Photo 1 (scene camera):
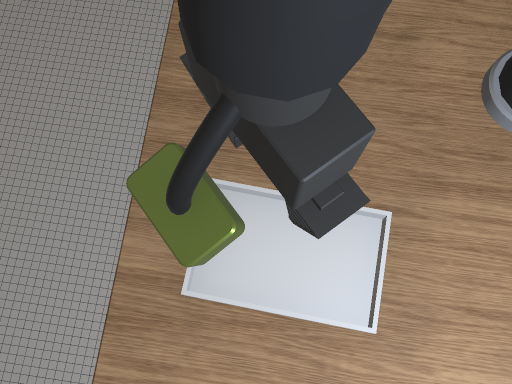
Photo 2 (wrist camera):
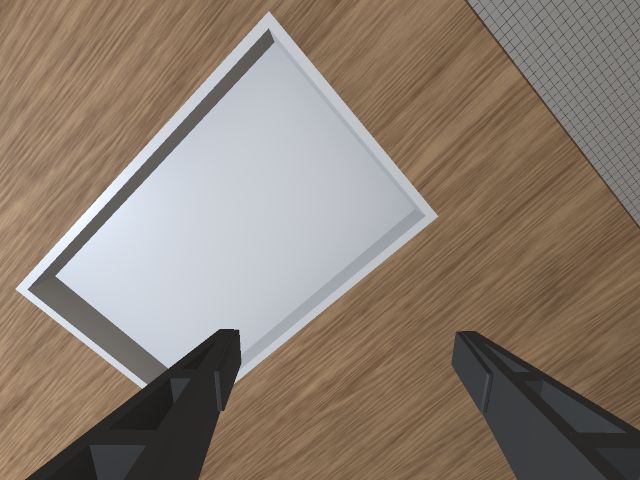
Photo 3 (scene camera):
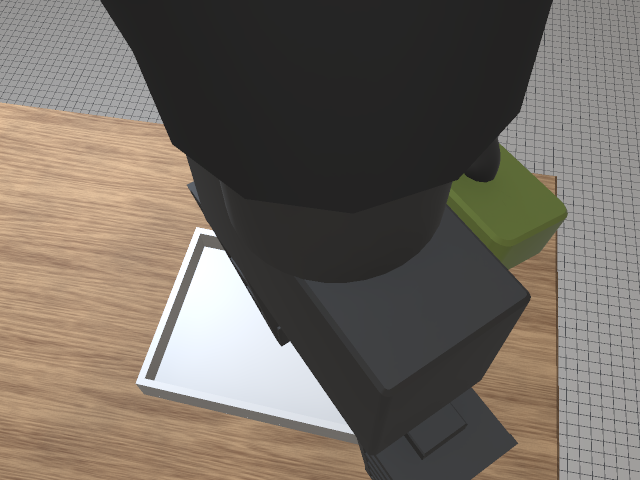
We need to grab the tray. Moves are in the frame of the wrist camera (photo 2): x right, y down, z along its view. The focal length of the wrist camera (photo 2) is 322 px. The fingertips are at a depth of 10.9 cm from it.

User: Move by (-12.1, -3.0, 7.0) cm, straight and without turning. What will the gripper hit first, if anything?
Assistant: The tray
